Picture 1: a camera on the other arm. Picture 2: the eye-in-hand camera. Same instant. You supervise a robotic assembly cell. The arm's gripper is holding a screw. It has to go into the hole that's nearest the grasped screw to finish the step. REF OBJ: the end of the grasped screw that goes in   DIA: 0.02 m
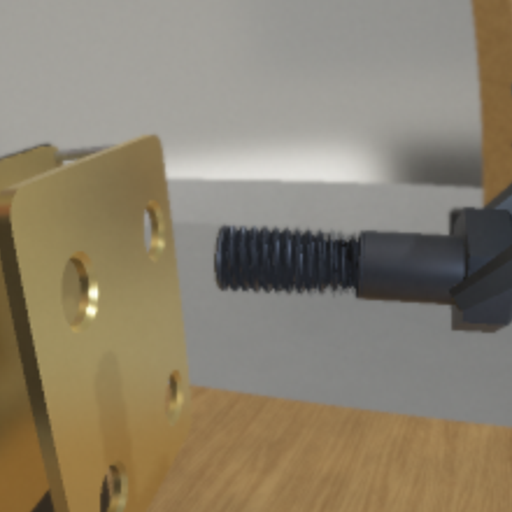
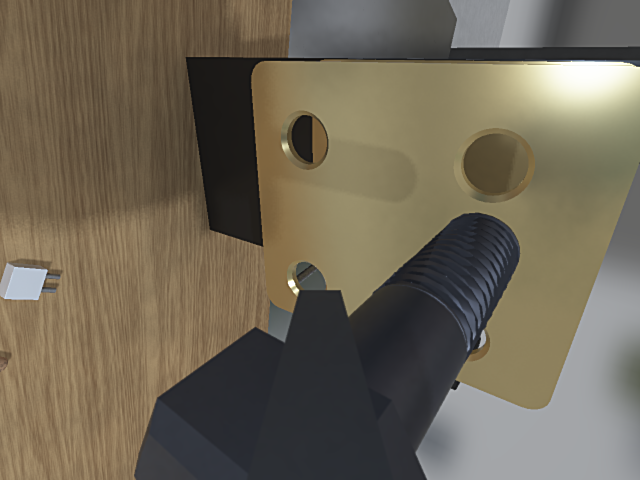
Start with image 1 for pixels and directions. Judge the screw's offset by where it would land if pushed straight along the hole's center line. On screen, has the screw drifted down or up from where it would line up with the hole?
Up

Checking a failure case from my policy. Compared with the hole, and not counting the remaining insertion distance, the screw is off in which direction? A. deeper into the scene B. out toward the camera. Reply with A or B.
A

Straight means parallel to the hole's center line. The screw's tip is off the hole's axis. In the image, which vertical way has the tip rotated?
Up

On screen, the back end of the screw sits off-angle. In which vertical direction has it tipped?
Down

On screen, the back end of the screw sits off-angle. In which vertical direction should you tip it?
Up
